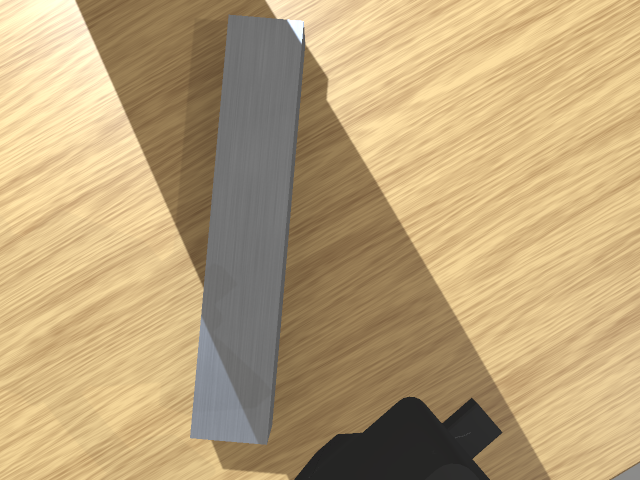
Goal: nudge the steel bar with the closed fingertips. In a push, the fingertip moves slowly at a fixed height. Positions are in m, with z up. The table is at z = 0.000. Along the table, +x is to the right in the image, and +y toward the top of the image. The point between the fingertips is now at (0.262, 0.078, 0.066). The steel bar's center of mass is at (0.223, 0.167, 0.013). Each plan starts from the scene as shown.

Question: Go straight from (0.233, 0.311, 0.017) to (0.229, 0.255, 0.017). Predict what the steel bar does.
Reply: It slides along with almost no turn.

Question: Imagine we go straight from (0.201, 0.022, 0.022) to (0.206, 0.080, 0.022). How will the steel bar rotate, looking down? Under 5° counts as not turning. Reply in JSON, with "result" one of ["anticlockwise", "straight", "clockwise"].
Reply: {"result": "straight"}

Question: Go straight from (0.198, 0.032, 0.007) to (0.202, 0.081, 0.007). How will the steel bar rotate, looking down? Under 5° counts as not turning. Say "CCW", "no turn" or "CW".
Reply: no turn

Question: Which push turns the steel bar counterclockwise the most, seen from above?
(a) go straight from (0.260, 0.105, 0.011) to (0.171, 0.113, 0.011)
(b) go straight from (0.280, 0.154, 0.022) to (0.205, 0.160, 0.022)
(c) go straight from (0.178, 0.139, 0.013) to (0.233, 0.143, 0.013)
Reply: (c)
